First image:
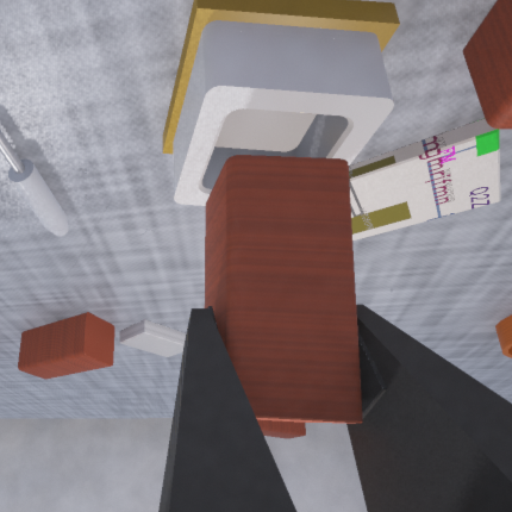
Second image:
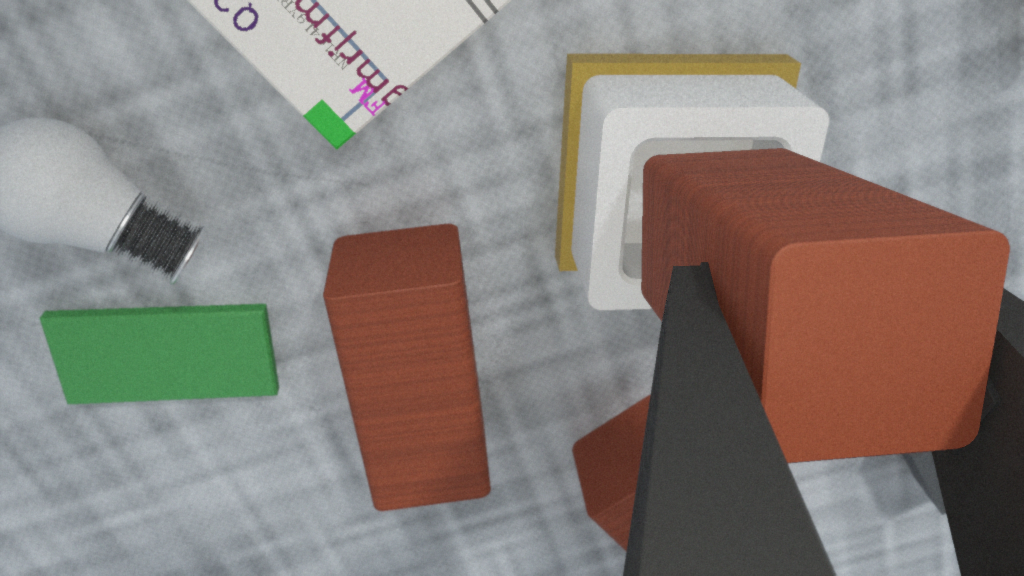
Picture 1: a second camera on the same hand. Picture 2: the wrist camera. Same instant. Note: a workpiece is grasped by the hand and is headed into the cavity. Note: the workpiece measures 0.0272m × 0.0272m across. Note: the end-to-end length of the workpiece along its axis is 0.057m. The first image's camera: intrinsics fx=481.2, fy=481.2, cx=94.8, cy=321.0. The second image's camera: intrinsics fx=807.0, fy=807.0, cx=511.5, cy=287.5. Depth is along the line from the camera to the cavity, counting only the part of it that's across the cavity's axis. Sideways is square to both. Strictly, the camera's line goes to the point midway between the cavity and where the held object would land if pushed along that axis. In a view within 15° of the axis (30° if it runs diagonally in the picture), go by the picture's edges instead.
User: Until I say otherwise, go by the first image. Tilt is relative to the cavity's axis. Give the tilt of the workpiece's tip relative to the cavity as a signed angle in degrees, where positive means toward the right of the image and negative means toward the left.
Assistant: +4°
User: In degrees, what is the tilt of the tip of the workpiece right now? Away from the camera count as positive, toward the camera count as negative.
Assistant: -11°
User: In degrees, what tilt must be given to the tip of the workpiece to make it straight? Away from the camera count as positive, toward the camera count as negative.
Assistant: +11°
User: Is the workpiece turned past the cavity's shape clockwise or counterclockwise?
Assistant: counterclockwise
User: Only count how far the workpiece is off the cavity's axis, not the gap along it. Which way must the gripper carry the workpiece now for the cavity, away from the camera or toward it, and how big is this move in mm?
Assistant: Toward the camera, 0.9 mm.
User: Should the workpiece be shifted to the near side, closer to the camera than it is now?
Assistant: Yes
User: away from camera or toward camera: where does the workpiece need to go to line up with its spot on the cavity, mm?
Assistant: toward camera, 0.9 mm
